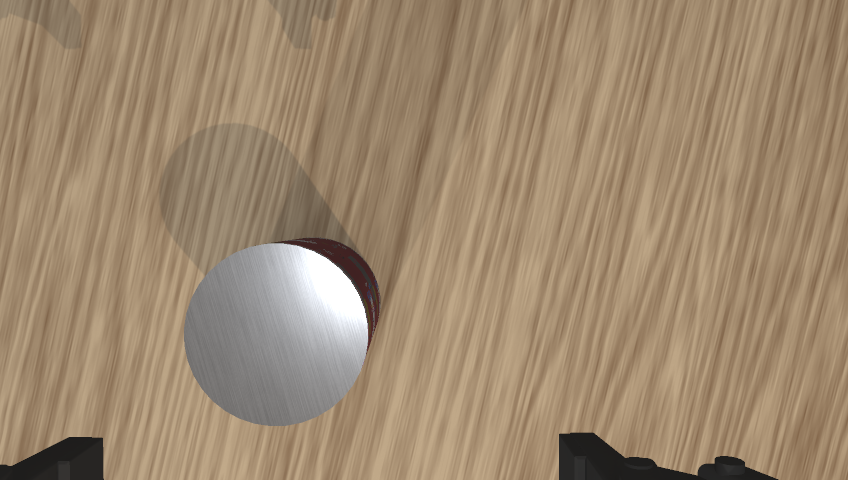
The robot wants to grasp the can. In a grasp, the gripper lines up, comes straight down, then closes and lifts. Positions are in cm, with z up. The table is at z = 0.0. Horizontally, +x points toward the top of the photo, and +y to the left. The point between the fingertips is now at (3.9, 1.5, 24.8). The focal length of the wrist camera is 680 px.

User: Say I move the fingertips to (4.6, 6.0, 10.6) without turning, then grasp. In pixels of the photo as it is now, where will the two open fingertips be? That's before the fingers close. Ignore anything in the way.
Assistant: (149, 329) and (374, 328)

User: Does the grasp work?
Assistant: Yes.
